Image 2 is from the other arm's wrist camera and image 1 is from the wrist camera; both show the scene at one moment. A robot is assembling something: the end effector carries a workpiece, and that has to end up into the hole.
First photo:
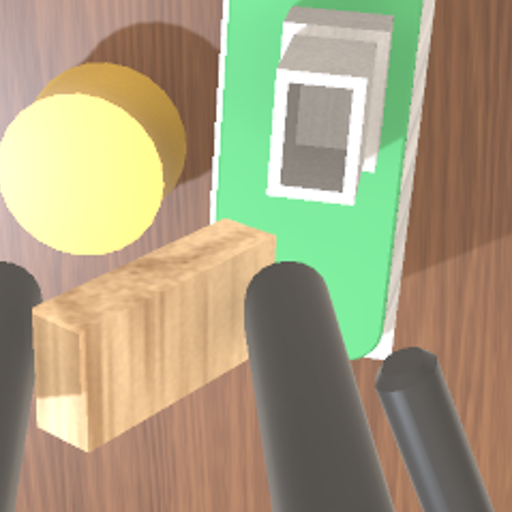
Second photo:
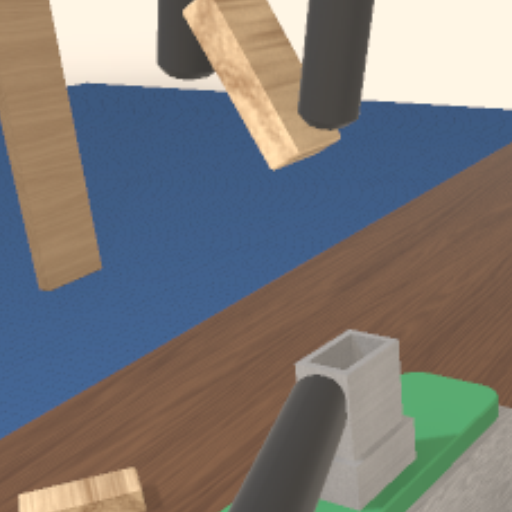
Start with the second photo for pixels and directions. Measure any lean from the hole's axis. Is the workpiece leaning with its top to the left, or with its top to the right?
Top to the left
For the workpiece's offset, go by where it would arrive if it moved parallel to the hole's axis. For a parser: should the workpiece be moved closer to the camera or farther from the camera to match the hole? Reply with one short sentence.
It should be moved farther from the camera.
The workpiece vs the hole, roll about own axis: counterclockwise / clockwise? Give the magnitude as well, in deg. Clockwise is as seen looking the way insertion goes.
counterclockwise, 2°
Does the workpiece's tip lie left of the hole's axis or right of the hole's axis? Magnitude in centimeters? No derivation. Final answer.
left, 0.5 cm
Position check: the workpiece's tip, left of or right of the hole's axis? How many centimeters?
left, 0.5 cm
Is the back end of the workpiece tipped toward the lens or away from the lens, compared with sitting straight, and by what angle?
Away from the lens, 17°
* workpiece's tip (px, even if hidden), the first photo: (250, 280)
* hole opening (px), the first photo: (315, 138)
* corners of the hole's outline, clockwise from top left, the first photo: (288, 82), (353, 89), (342, 192), (279, 185)
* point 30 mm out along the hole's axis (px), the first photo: (292, 206)
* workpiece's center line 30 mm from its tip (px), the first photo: (88, 365)
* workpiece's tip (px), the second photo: (308, 154)
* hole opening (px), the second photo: (348, 351)
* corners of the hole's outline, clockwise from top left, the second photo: (307, 361), (351, 333), (387, 341), (344, 370)
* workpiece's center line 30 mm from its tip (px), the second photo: (233, 19)
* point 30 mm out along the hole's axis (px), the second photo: (338, 226)
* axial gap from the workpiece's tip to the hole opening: 4.6 cm
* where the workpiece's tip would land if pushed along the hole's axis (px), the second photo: (326, 356)
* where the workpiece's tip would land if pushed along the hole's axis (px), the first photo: (294, 161)
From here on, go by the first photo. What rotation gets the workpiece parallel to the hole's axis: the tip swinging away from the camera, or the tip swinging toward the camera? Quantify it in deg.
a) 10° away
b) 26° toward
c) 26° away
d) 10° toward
a
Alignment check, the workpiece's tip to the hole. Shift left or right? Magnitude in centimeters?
right, 0.2 cm
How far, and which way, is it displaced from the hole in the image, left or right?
2 mm left
